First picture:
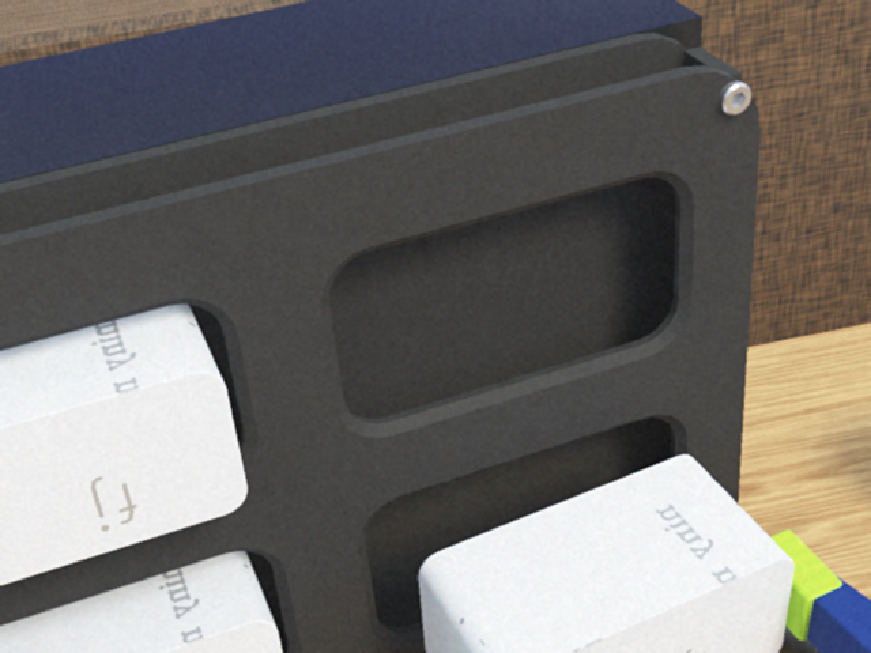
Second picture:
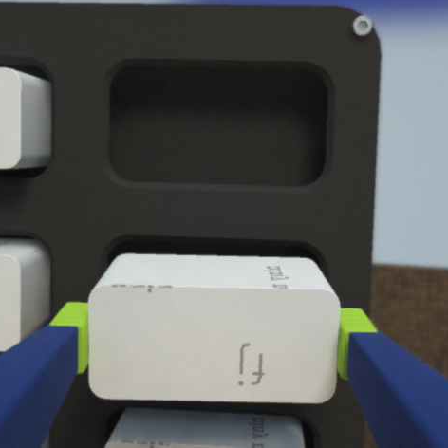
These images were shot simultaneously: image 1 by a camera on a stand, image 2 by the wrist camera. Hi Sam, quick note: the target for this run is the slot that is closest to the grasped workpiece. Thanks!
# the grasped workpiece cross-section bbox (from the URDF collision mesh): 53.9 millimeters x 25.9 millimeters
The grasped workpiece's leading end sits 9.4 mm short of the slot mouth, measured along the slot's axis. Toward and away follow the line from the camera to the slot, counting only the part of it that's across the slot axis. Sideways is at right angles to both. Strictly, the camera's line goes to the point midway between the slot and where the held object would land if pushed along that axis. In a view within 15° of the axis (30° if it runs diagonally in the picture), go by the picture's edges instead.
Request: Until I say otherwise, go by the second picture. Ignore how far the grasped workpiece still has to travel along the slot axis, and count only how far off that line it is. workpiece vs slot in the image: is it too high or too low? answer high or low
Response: high
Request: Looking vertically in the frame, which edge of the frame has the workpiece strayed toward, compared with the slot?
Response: The top edge
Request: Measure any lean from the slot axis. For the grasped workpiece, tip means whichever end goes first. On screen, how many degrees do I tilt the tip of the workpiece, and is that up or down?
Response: 4°, down
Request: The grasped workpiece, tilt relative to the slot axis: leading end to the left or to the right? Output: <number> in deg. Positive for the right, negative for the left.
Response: -4
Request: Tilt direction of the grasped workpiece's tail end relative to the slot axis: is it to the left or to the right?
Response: Right
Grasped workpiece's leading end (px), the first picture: (561, 555)
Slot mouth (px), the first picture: (531, 531)
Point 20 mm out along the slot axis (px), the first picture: (581, 604)
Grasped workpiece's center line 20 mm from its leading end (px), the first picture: (623, 635)
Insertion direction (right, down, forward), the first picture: [-0.36, -0.49, 0.79]
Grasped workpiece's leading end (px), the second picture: (214, 304)
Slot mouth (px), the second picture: (211, 301)
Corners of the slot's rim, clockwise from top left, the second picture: (105, 239), (322, 247), (318, 362), (104, 352)
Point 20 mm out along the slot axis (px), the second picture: (204, 321)
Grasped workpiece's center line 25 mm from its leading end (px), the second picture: (213, 340)
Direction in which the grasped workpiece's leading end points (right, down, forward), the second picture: [-0.01, -0.13, 0.99]
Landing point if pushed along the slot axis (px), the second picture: (217, 295)
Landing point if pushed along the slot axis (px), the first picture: (538, 522)
